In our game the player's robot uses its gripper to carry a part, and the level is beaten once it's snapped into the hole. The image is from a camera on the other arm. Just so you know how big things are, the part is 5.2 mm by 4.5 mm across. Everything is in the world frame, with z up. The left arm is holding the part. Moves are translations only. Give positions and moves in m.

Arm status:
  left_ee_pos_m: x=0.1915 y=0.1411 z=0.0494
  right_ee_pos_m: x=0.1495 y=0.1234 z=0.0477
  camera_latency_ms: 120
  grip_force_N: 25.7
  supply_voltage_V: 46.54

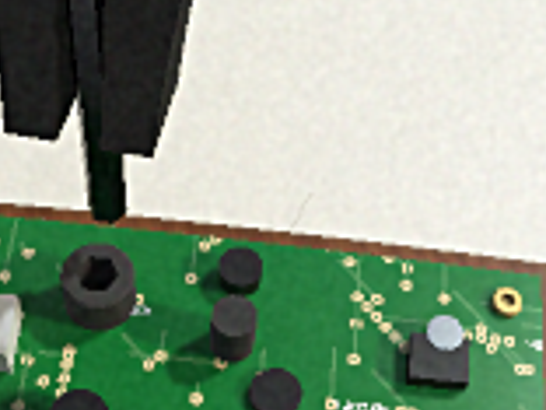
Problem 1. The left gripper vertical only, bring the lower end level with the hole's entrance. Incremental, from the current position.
x=0.0000 y=0.0000 z=-0.0079

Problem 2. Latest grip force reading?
25.7 N
